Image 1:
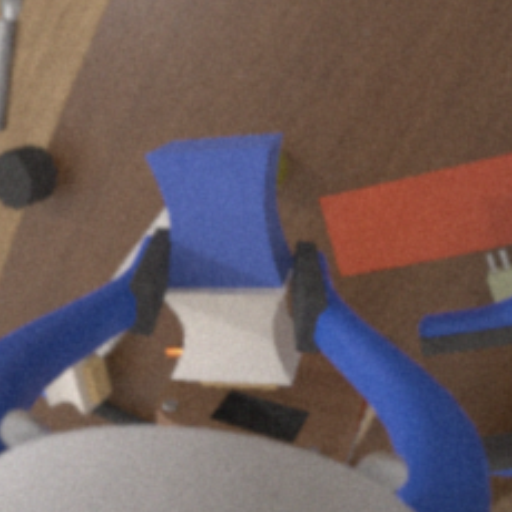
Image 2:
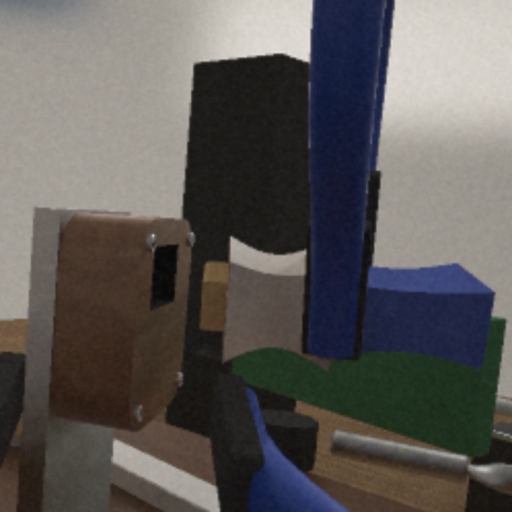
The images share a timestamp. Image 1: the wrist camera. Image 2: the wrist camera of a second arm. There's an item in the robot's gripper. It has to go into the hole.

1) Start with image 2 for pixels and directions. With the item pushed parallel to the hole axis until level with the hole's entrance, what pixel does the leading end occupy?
(170, 290)
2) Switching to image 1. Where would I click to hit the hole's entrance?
(260, 415)
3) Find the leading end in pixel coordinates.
(243, 375)
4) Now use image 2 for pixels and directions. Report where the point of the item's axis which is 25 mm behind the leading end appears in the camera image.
(304, 301)
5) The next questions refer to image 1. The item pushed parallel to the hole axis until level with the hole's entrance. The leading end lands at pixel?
(241, 399)
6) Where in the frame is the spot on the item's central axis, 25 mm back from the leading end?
(233, 292)
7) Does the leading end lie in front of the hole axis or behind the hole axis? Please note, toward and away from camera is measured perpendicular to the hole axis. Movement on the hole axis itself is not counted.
Behind
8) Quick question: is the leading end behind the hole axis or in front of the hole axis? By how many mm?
6.4 mm behind
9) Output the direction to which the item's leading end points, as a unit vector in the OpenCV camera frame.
[0.12, 0.97, 0.21]
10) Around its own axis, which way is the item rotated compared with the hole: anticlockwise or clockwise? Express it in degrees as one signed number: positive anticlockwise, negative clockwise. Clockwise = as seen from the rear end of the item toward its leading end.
9
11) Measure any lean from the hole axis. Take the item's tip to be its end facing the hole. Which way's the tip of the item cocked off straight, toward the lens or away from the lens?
Toward
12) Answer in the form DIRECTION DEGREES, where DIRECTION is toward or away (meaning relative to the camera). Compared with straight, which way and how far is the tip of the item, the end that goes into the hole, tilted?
toward 3
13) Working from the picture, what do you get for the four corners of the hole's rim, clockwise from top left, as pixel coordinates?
(231, 388), (311, 412), (293, 444), (207, 418)
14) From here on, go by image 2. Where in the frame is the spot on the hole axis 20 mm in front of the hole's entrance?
(246, 283)
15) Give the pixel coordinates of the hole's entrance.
(165, 275)
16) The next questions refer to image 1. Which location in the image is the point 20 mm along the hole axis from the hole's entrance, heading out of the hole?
(267, 354)
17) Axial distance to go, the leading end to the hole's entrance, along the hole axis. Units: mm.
8.2 mm
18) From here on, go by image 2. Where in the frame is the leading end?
(202, 294)
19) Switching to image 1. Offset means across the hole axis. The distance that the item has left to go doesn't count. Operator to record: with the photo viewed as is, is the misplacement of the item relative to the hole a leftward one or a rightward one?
Leftward
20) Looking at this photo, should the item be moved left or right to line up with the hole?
It should be moved right.
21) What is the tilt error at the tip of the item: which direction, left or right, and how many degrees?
Right, 10°
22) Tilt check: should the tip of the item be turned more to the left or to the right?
left
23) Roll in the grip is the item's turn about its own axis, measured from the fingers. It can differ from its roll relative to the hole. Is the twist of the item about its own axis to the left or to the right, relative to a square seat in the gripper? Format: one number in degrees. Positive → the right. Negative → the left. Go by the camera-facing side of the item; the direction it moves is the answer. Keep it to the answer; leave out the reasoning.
-12
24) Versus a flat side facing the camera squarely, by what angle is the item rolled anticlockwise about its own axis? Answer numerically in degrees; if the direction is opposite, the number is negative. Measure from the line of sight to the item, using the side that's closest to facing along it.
-17
